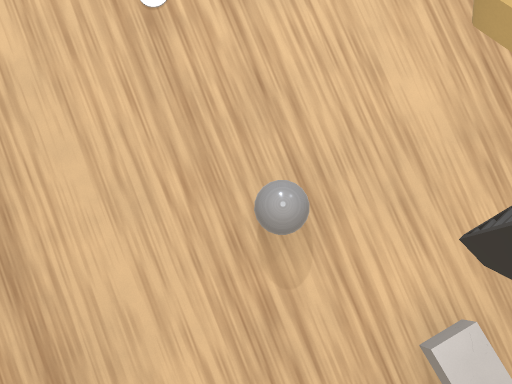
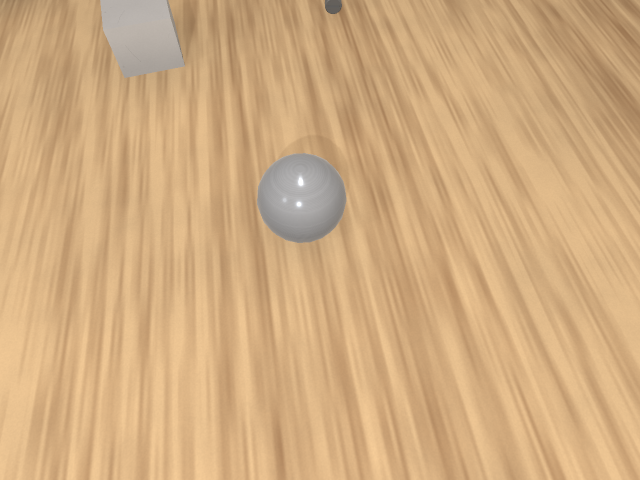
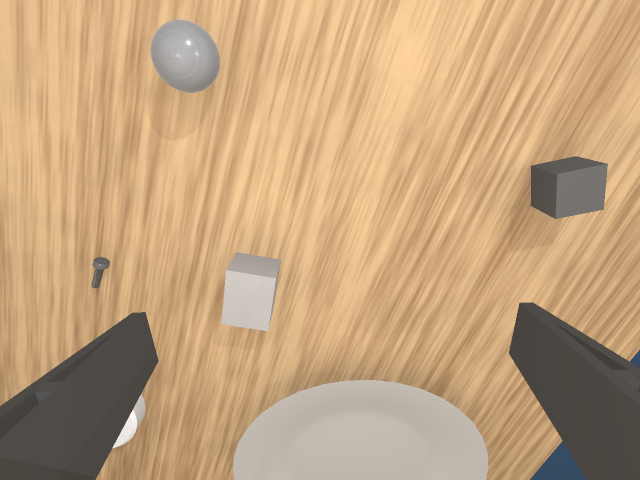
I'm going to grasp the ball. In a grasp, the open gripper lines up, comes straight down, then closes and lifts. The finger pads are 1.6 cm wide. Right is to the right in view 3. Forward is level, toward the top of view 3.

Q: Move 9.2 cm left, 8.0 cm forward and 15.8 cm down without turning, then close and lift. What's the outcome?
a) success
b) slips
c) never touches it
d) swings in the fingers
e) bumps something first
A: a

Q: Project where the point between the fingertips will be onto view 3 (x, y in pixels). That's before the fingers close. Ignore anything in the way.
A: [172, 55]

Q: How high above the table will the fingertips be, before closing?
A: 2.3 cm

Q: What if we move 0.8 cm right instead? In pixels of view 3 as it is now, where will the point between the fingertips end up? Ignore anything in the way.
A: [360, 333]

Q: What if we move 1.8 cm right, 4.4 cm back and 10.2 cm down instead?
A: [358, 284]

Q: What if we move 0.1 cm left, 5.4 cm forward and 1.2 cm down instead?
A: [326, 111]

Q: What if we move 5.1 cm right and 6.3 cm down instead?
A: [448, 242]

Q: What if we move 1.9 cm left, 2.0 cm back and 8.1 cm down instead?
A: [289, 264]

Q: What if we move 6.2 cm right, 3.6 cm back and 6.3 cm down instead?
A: [459, 313]

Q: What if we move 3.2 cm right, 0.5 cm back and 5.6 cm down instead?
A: [406, 259]

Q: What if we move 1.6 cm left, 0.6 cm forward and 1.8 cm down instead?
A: [278, 278]
